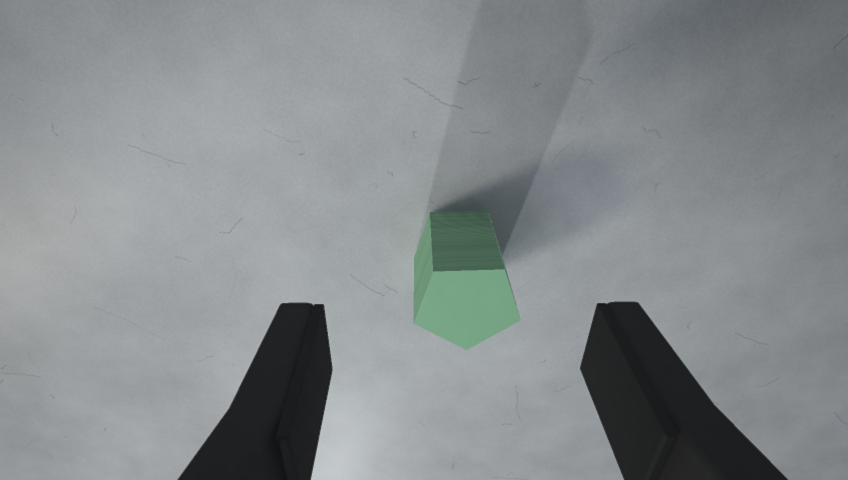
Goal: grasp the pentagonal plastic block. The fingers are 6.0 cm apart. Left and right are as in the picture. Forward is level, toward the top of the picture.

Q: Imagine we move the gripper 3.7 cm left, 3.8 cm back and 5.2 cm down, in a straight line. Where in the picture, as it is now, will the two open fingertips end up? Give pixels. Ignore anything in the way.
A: [263, 315] and [425, 315]

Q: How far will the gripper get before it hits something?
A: About 5.0 cm
